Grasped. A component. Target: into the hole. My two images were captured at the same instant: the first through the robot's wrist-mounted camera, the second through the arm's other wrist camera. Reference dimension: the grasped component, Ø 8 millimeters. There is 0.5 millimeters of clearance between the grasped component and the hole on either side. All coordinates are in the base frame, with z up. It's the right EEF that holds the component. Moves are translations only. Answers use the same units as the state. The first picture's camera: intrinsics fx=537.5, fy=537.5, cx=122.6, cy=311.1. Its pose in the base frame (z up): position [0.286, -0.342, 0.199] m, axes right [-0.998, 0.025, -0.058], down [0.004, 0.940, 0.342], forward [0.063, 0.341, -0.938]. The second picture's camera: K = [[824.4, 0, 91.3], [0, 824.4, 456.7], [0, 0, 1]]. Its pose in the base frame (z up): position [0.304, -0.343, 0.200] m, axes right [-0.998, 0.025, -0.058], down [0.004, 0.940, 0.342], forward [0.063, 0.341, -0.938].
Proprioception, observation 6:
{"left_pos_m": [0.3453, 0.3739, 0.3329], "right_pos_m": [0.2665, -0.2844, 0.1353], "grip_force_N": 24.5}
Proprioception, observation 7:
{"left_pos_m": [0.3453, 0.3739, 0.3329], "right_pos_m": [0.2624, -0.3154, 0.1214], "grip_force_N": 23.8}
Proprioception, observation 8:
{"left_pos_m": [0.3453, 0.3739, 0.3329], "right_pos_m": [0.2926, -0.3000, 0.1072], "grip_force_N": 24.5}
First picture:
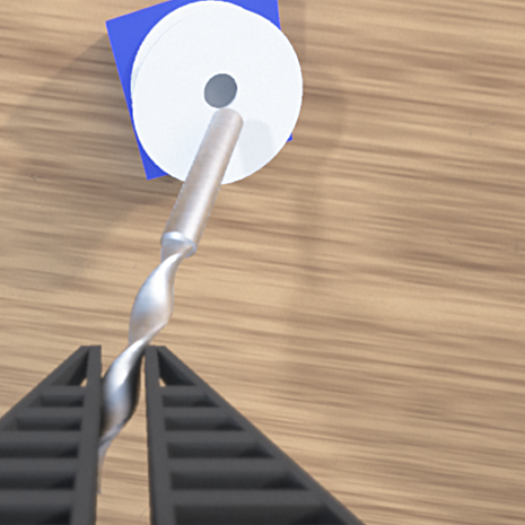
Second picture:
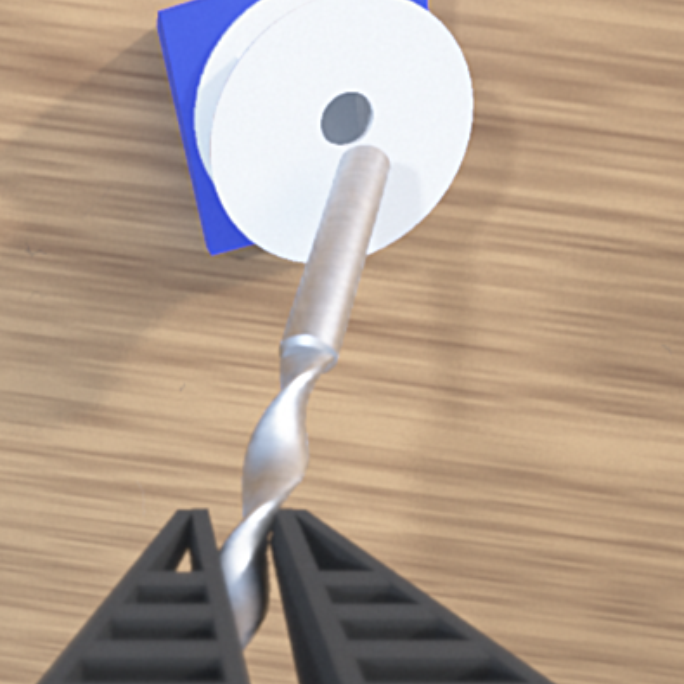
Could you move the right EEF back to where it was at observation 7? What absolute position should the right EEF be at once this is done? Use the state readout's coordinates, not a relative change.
[0.2624, -0.3154, 0.1214]
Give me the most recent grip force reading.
24.5 N
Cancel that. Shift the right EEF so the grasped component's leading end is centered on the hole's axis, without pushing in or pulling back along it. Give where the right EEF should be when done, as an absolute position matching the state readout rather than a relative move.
[0.2926, -0.3038, 0.1081]
